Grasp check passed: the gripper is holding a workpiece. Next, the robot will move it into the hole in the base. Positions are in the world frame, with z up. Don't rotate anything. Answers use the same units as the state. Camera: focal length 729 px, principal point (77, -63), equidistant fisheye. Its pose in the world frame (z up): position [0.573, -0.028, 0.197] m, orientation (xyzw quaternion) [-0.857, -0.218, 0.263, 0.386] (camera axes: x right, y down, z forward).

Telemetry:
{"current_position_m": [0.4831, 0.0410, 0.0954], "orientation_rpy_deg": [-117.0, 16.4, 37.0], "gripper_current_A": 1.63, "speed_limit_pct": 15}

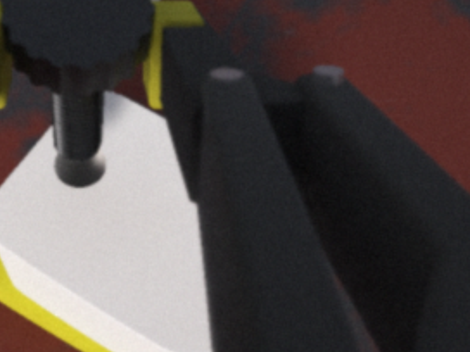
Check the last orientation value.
[-117.0, 16.4, 37.0]
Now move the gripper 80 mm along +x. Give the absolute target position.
[0.5631, 0.0410, 0.0954]
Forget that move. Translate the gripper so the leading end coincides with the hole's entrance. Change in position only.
[-0.0012, -0.0015, -0.0085]
